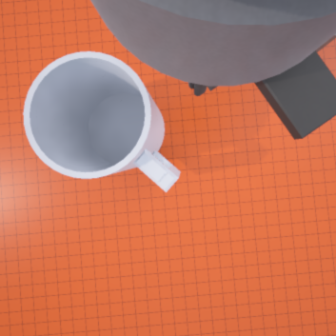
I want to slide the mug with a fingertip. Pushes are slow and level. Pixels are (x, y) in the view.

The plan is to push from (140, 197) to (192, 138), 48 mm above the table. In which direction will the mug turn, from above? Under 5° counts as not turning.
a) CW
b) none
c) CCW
c
